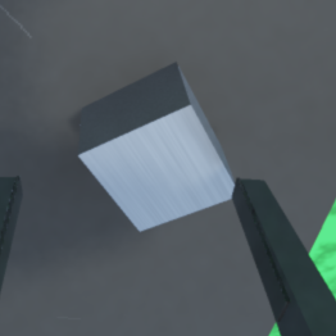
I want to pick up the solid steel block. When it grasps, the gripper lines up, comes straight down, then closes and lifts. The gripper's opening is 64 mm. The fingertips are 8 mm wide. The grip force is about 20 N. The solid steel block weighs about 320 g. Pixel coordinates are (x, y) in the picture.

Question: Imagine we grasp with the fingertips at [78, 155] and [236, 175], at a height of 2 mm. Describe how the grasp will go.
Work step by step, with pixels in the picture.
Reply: Way in: clear.
The fingers overlap it by 24 mm from their tips.
They meet a corner or a slope.
That's too steep for friction to hold.
Answer: It slips out as the fingers close.
